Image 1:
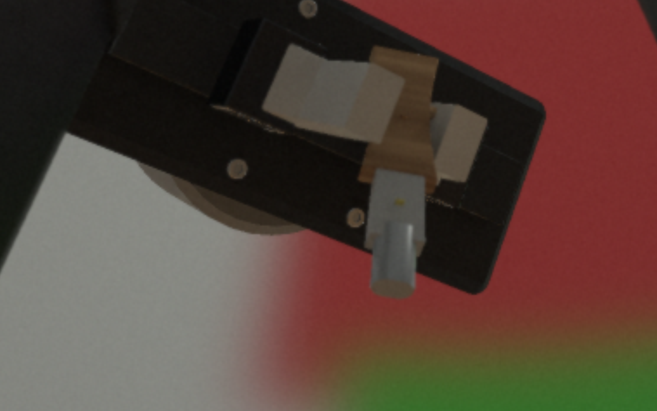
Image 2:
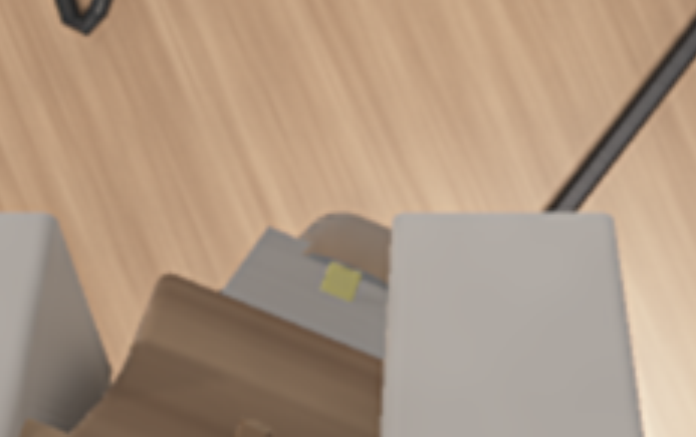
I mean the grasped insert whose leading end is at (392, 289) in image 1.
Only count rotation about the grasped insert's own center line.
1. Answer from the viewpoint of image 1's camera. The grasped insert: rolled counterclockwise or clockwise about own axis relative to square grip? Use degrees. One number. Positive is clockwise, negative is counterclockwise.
-21.3

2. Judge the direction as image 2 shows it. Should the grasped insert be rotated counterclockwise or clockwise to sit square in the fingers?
counterclockwise

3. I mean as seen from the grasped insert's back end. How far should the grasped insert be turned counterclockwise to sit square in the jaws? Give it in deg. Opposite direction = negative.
21.3

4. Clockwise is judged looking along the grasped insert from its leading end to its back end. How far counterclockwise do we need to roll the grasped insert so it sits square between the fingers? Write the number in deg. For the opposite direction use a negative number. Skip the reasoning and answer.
-21.3

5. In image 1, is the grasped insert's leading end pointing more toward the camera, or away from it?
toward
